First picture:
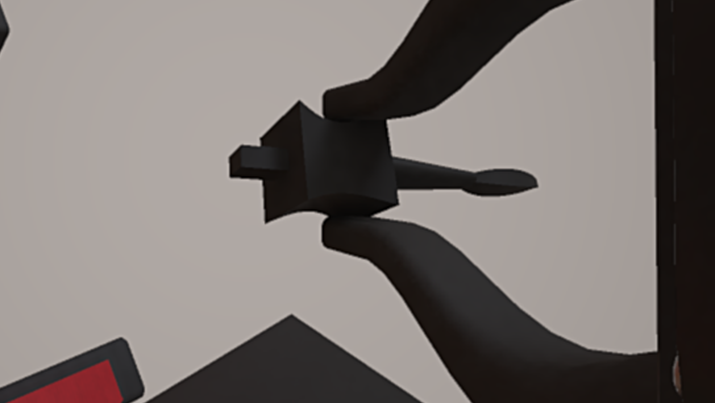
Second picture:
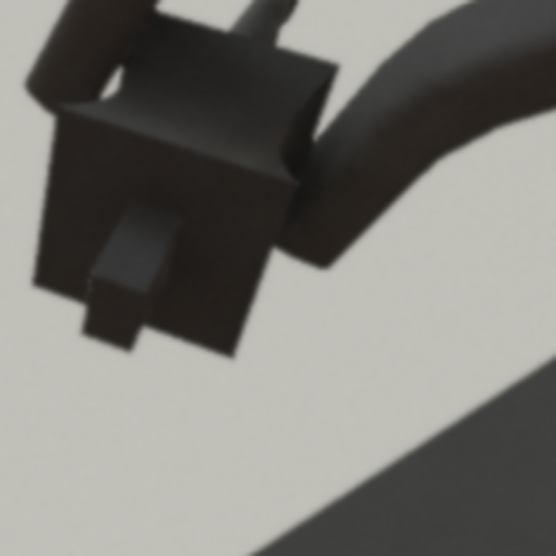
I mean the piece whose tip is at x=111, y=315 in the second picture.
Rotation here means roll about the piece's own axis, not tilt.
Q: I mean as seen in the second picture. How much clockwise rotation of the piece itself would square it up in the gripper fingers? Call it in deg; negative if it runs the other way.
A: 18
